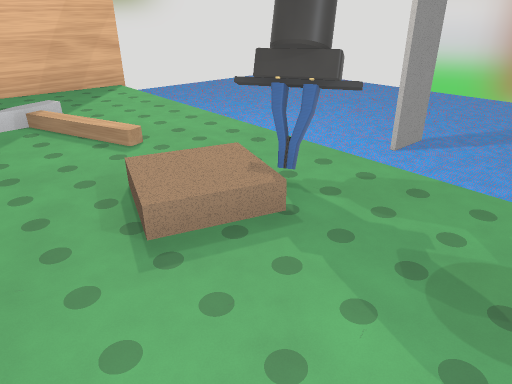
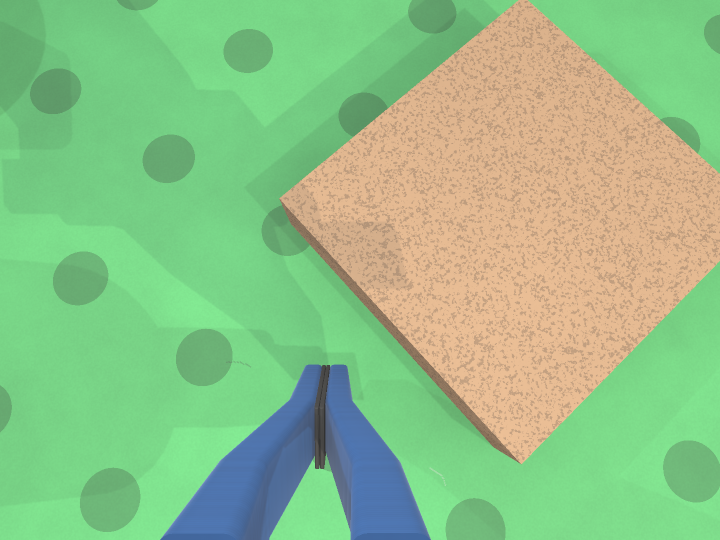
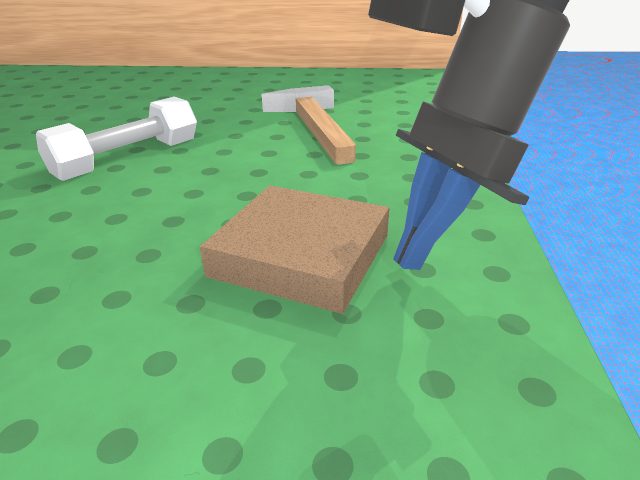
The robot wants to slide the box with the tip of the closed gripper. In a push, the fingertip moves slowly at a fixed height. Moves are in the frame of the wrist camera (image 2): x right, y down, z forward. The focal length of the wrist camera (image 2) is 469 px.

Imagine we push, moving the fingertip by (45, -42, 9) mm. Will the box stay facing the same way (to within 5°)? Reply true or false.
true

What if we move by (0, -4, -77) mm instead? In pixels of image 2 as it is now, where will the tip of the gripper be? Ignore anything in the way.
(296, 475)

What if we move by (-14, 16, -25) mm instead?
(271, 467)
